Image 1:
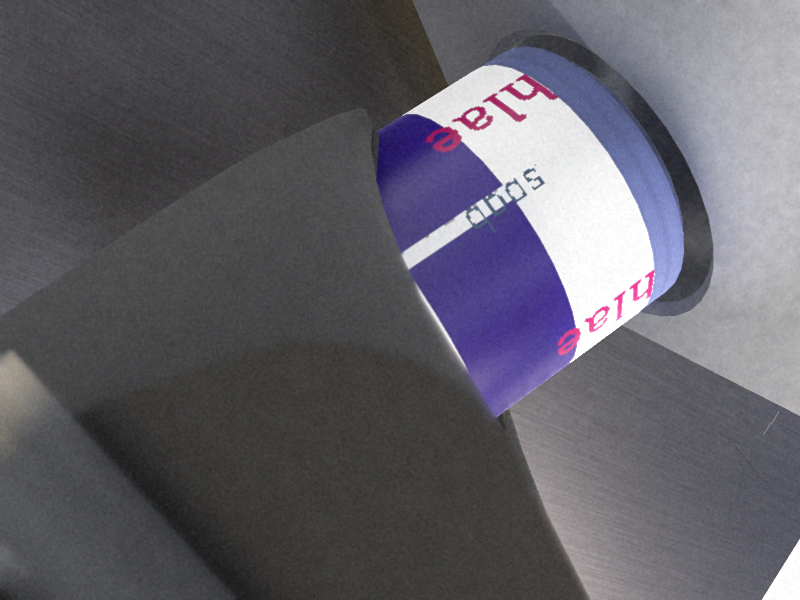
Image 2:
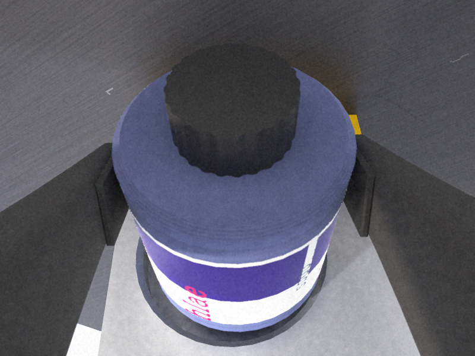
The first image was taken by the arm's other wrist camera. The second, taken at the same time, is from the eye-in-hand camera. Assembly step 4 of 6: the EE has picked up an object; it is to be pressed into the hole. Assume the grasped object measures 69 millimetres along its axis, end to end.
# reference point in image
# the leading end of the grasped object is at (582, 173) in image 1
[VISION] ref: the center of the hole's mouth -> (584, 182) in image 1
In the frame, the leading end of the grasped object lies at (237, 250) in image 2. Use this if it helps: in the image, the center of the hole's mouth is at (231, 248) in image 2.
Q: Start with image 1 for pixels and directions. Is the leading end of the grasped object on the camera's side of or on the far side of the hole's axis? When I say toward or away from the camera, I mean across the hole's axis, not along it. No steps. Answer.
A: Camera's side
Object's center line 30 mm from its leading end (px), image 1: (453, 261)
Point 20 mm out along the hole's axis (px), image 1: (500, 239)
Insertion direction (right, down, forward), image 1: [0.81, -0.55, 0.19]
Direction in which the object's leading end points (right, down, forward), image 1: [0.81, -0.55, 0.19]
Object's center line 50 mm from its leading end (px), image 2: (234, 148)
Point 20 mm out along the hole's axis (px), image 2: (229, 216)
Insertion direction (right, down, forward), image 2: [0.02, 0.59, 0.80]
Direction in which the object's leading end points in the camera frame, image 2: [0.02, 0.59, 0.80]
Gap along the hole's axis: 0.2 mm
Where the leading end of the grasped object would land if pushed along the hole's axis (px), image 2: (237, 250)
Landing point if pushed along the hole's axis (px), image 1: (582, 173)
